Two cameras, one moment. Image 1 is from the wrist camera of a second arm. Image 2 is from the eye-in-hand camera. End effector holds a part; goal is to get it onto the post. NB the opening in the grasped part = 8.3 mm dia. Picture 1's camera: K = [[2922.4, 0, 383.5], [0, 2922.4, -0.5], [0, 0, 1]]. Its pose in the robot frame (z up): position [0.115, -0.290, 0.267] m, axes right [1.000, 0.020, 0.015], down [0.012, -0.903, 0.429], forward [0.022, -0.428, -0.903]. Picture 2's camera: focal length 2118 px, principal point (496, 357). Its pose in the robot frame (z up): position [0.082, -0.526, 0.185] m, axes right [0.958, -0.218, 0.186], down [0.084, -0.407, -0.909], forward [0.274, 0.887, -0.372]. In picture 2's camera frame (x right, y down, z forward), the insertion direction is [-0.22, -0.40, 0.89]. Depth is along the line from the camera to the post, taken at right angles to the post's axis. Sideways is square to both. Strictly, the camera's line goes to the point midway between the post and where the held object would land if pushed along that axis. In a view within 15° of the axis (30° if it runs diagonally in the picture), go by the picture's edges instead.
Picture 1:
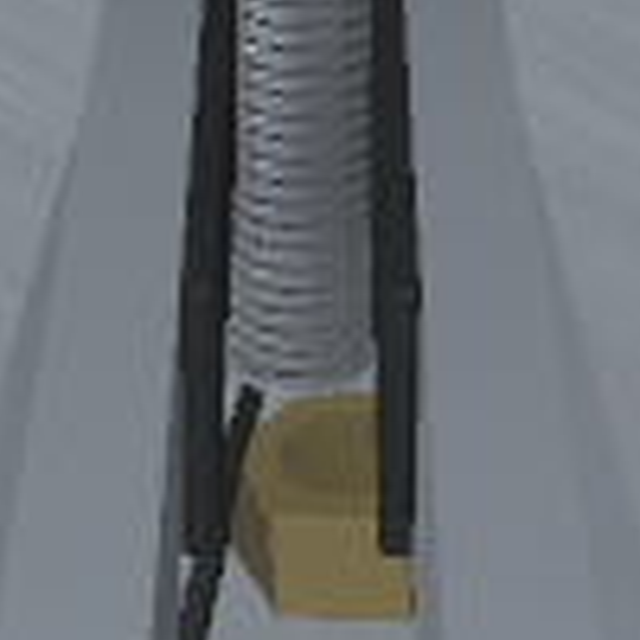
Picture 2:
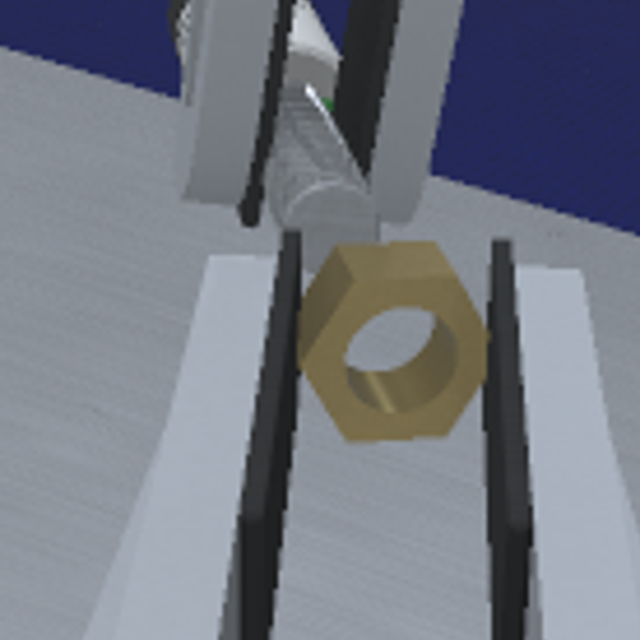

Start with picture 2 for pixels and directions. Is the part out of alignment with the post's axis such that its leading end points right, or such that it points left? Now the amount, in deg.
Left, 2.2°
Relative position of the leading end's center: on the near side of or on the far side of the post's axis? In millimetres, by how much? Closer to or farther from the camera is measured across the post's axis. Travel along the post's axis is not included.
Far side, 4.7 mm
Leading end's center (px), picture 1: (351, 452)
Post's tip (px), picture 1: (300, 361)
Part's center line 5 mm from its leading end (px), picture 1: (355, 524)
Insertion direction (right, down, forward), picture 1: [0.02, -0.91, -0.42]
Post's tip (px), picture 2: (332, 230)
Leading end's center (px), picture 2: (380, 321)
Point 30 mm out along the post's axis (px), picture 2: (403, 393)
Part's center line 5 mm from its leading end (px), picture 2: (395, 349)
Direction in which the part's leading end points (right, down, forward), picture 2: [-0.27, -0.43, 0.86]
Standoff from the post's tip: 8.4 mm
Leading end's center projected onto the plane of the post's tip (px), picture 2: (361, 279)
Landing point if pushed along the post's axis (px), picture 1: (353, 325)
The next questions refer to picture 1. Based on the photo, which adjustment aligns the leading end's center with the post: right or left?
Left
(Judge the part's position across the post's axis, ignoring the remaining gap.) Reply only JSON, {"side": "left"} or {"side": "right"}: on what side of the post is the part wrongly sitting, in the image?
{"side": "right"}
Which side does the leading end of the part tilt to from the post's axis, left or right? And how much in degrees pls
Left, 3.5°
